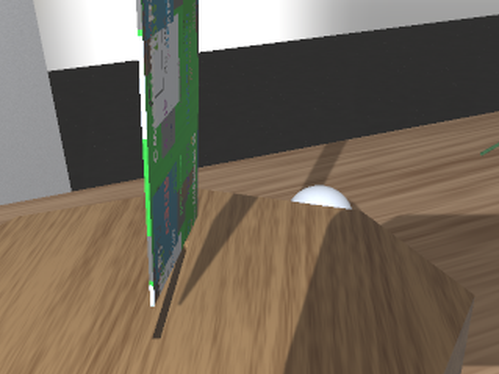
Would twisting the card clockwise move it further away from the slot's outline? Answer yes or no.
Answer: Yes

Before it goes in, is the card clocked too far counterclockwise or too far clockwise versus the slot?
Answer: clockwise

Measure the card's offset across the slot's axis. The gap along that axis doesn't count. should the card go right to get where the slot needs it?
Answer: no

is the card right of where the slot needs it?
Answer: yes

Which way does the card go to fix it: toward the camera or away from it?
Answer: Away from the camera, 1.5 mm.

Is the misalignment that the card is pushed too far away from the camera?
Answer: No

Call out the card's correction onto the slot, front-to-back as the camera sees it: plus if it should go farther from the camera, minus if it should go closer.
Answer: +1.5 mm

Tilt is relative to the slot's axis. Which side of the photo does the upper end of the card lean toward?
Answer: The right.

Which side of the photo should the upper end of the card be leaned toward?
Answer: The left.
